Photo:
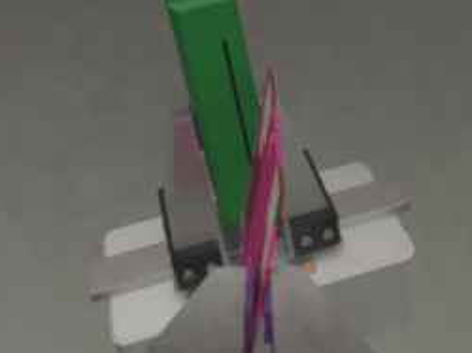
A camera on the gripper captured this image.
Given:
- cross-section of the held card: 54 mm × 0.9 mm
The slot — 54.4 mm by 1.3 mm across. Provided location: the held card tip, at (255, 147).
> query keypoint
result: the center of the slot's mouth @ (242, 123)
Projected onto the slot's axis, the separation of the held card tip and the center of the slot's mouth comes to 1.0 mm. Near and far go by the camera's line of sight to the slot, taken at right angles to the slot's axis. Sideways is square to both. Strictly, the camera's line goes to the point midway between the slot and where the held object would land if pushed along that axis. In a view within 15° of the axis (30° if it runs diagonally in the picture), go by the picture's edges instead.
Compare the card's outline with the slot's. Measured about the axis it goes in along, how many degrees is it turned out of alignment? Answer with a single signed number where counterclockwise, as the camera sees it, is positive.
-20.8 degrees
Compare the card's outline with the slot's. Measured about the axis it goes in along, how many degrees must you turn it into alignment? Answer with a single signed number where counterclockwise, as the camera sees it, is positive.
+20.8 degrees
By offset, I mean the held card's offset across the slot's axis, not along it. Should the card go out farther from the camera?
No
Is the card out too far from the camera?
Yes
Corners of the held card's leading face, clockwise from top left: (268, 68), (271, 68), (244, 220), (241, 220)
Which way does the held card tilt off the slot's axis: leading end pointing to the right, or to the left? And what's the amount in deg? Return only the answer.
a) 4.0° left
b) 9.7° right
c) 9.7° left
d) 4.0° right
b
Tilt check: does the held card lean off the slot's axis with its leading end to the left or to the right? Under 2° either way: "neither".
Right
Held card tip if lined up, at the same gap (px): (242, 124)
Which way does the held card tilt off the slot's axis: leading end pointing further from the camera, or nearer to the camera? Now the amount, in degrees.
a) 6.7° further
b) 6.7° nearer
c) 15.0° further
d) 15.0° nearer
a
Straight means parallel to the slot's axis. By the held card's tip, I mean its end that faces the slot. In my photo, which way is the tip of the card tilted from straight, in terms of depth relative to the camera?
Away from the camera
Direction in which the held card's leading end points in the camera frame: [-0.01, -0.32, 0.95]
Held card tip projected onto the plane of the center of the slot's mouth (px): (255, 146)
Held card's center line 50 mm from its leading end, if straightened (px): (297, 233)
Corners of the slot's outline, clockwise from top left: (222, 43), (226, 42), (260, 195), (256, 197)
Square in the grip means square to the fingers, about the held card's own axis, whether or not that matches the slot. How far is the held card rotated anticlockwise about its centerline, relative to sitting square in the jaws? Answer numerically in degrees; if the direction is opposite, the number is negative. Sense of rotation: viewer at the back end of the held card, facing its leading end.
-9.8
